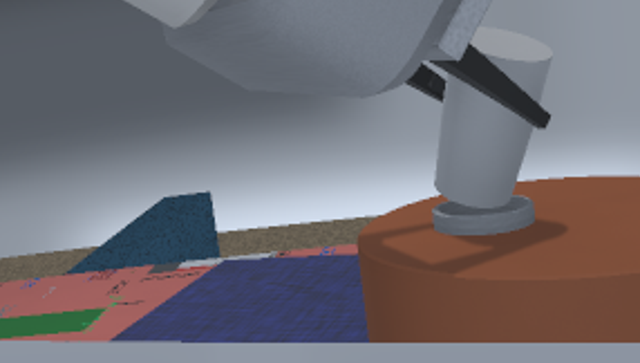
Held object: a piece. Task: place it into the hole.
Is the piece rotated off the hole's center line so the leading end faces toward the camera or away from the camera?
away

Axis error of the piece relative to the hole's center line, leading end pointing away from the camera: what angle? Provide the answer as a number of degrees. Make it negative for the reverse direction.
15
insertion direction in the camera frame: [0.09, 0.95, 0.31]
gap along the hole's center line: 4.2 mm
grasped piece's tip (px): (472, 189)
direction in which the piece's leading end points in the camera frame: [-0.17, 0.83, 0.54]

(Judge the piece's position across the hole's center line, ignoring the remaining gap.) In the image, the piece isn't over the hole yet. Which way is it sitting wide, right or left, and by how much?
Left, 2.5 mm
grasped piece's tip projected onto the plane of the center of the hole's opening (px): (474, 203)

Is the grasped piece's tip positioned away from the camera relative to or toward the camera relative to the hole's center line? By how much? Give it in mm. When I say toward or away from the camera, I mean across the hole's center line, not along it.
Can't tell exactly from this view: probably between 8.0 mm toward and 5.0 mm away. I'd look again from closer, or from another side.

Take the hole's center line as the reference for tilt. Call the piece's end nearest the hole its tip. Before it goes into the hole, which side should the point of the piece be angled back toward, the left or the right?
It should be angled back toward the right.

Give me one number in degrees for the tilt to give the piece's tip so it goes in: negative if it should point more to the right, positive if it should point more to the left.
-15°
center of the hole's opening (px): (482, 204)
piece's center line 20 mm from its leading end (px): (485, 126)
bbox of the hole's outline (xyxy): [437, 195, 528, 215]
